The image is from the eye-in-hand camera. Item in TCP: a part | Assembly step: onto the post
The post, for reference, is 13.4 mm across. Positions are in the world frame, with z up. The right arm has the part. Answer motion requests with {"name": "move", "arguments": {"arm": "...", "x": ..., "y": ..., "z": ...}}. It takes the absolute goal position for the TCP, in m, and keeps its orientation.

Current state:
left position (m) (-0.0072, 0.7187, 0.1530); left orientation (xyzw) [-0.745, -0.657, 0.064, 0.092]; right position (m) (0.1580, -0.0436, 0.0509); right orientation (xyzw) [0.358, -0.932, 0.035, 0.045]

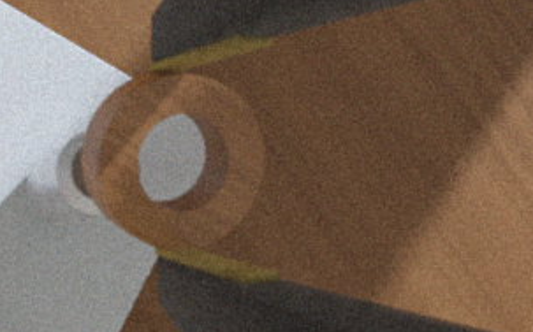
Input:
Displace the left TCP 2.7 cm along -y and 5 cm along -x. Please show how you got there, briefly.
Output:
Now at (-0.0072, 0.7187, 0.1530)
Move by (-0.0500, -0.0270, 0.0000)
x: -0.0072 - 0.0500 = -0.0572
y: 0.7187 - 0.0270 = 0.6917
z: 0.1530 + 0.0000 = 0.1530
So: {"name": "move", "arguments": {"arm": "left", "x": -0.0572, "y": 0.6917, "z": 0.1530}}
